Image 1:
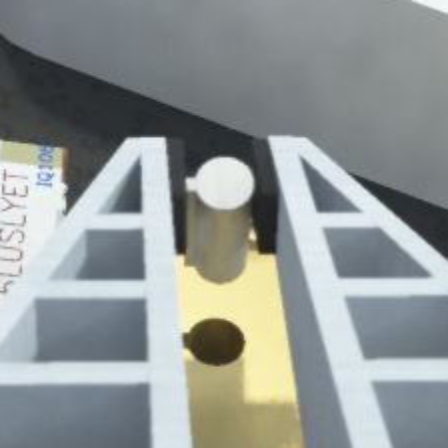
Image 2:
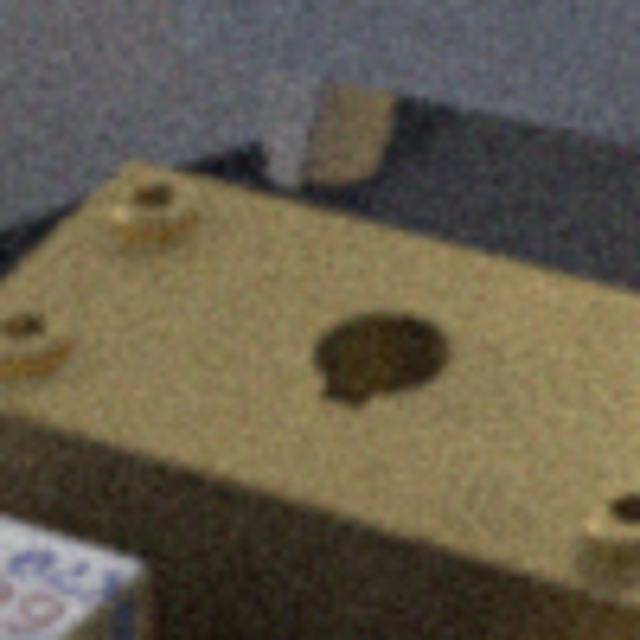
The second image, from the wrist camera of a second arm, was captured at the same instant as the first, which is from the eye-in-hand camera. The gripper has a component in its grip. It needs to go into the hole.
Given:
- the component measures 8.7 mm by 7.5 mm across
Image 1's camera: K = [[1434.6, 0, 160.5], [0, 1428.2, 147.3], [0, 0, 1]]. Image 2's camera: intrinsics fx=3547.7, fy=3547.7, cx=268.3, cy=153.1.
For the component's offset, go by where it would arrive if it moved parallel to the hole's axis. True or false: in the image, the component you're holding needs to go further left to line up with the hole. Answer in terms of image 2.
False
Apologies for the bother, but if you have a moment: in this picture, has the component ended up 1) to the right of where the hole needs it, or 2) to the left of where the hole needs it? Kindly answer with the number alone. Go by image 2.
2
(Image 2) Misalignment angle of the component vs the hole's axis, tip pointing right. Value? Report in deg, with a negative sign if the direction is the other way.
-12.9
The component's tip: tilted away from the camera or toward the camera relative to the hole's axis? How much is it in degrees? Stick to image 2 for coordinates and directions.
away, 10.3°
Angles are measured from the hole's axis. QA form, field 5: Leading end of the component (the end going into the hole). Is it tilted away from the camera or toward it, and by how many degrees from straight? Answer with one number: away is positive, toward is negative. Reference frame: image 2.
10.3°
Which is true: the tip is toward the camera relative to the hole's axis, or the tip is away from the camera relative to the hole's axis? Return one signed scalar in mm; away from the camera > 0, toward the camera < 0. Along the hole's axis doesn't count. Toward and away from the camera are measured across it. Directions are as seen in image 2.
1.7
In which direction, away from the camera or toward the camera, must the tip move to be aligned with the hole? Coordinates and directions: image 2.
toward
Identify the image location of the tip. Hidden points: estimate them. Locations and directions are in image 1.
(219, 259)
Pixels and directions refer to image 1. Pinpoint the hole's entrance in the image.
(215, 341)
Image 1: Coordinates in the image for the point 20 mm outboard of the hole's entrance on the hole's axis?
(222, 253)
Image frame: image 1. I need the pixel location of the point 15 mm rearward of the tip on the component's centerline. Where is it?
(222, 215)
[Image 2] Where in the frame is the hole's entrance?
(382, 353)
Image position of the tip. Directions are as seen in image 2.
(320, 139)
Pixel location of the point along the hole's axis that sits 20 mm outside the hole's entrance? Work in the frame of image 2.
(362, 76)
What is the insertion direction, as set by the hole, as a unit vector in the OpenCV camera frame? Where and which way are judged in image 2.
[0.07, 0.83, 0.55]
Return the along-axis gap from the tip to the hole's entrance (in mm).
14.8 mm
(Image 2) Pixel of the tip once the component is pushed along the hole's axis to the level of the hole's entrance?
(336, 340)
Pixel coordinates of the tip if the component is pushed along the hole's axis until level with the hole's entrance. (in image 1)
(215, 323)
